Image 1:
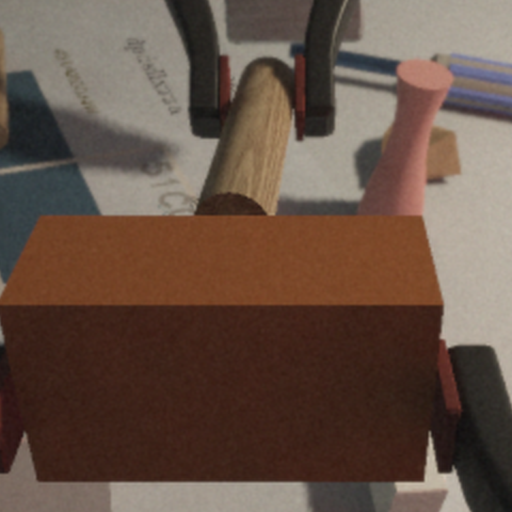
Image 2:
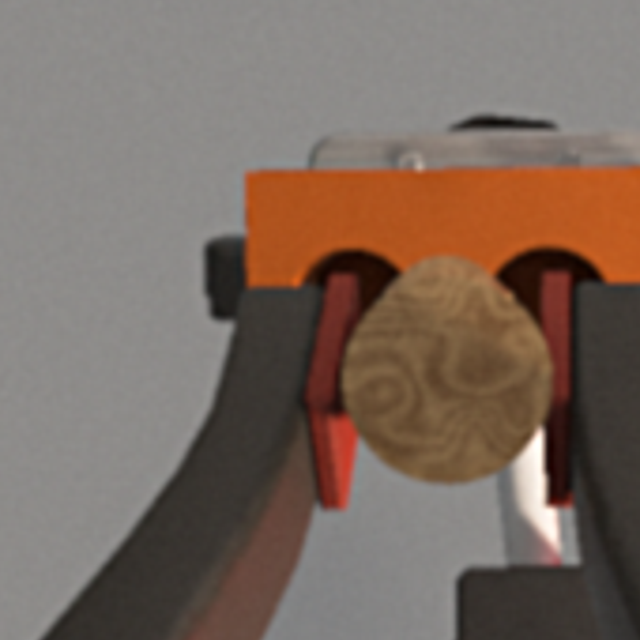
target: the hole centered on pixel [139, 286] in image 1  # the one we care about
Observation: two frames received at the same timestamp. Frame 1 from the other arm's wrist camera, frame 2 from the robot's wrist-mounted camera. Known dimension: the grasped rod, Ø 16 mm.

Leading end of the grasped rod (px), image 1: (231, 230)
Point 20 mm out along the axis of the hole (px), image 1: (153, 233)
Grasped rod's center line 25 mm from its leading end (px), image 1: (244, 178)
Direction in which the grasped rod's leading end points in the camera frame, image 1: [-0.06, 0.59, -0.80]
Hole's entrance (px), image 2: (352, 313)
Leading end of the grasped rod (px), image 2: (446, 316)
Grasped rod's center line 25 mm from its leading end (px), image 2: (446, 329)
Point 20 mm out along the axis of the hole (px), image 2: (335, 323)
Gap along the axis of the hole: 23.1 mm
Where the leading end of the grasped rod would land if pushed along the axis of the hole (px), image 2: (455, 306)
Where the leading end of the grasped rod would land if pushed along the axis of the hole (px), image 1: (223, 290)
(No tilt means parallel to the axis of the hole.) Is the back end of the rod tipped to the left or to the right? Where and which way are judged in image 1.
right
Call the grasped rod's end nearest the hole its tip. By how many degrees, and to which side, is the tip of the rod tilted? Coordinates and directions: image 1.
3° to the left
